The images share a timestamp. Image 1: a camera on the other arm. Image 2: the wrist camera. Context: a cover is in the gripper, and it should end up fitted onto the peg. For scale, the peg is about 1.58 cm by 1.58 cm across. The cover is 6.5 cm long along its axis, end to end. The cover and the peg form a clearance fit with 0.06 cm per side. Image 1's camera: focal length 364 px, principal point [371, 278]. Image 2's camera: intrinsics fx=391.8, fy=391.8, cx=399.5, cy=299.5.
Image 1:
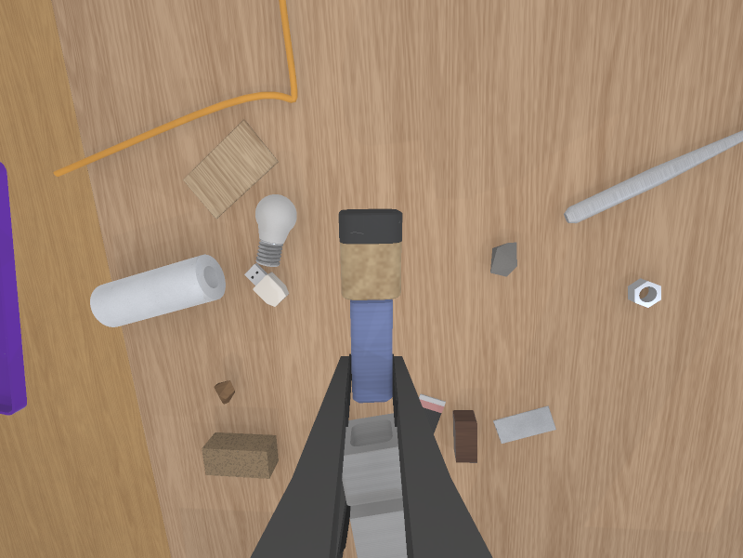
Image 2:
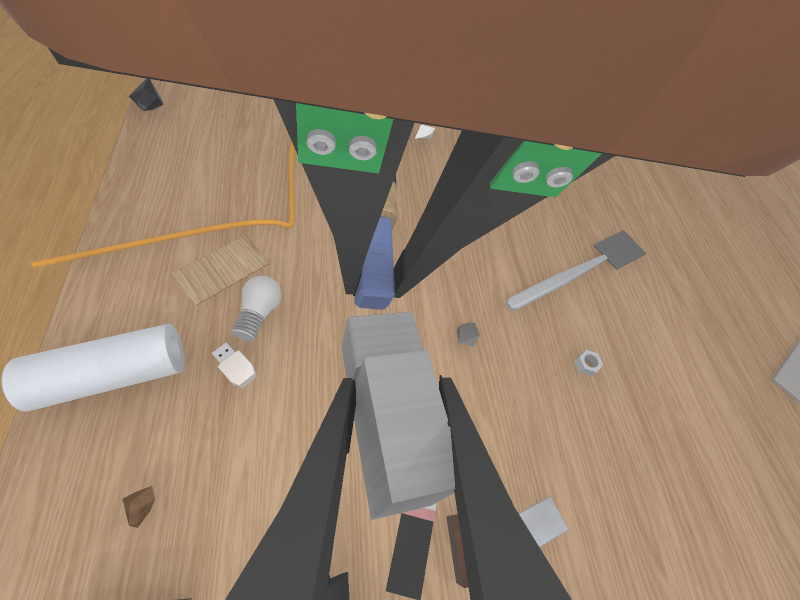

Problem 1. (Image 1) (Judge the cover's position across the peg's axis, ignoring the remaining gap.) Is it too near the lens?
Yes
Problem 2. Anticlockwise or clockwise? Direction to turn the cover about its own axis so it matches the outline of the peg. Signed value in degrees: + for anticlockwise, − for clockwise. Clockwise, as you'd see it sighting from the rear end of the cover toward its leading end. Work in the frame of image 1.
-2
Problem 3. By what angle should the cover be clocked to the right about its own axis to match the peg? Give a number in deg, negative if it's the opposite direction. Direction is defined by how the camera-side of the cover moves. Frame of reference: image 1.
2
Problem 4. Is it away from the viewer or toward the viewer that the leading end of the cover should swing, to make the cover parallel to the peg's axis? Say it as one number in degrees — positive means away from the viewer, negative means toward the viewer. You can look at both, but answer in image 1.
-8
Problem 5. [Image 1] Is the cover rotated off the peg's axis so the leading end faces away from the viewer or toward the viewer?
away
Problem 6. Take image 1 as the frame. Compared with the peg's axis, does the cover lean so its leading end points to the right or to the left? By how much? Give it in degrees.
9° left
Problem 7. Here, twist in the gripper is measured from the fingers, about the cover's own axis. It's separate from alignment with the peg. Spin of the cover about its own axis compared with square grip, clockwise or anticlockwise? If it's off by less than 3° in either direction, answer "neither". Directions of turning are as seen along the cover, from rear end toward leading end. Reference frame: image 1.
clockwise
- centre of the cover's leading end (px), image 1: [371, 432]
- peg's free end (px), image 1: [371, 394]
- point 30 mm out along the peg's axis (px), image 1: [372, 456]
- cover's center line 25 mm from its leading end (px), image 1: [381, 487]
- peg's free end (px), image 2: [374, 303]
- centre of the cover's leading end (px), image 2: [375, 331]
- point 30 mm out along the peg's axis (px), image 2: [375, 369]
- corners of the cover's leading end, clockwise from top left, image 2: [347, 316], [413, 311], [399, 343], [340, 349]
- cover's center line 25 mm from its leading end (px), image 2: [388, 388]
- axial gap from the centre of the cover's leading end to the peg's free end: 15 mm
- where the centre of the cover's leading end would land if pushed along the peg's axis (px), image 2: [375, 298]
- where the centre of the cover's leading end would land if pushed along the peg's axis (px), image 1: [371, 399]
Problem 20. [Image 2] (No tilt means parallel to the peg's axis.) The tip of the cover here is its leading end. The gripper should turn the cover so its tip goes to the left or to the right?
So the tip goes to the right.
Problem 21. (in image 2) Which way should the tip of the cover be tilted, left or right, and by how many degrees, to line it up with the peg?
Right, 10 degrees
